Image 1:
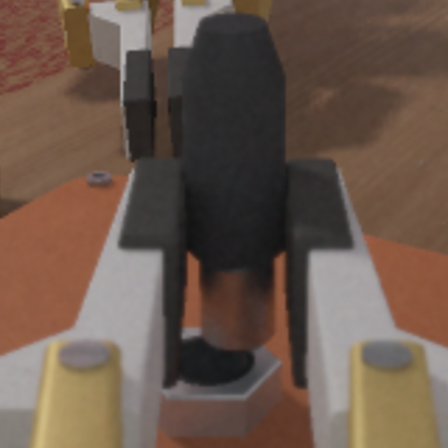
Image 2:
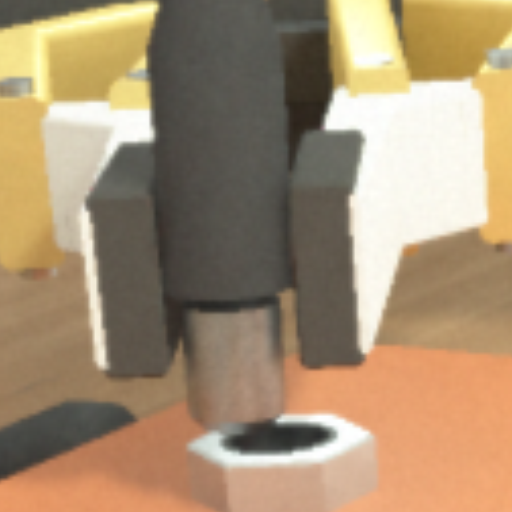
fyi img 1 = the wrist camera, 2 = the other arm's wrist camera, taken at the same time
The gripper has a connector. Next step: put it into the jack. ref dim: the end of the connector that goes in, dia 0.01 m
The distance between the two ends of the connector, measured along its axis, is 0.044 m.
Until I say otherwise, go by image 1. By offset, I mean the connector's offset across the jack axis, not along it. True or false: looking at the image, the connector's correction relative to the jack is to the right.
False
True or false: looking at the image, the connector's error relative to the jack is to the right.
True
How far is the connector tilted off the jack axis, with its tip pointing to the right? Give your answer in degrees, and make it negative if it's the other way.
+1
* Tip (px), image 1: [238, 339]
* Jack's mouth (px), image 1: [208, 359]
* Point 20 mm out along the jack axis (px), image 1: [208, 218]
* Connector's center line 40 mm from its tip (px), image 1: [232, 53]
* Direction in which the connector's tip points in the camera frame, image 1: [0.02, 0.97, 0.24]
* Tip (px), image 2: [238, 425]
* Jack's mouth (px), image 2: [280, 438]
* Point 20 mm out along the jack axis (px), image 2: [263, 242]
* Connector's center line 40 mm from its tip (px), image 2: [211, 15]
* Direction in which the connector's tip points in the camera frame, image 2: [0.04, 0.93, 0.37]
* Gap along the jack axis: 2.0 mm
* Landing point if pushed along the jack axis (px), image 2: [240, 444]
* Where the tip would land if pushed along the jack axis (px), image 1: [238, 352]
